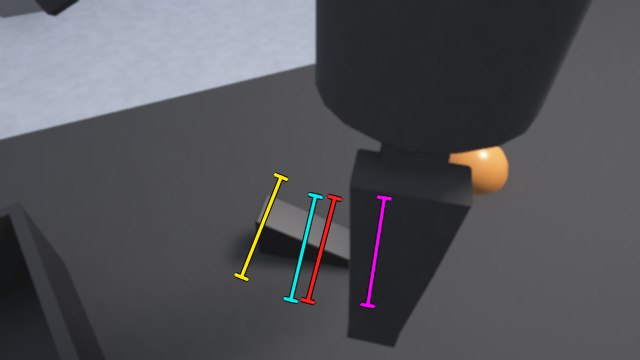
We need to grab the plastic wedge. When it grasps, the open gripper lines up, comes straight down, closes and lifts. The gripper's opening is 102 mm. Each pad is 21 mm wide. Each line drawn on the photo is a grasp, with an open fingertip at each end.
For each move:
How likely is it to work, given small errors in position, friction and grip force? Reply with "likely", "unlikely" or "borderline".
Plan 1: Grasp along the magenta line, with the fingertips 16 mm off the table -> unlikely
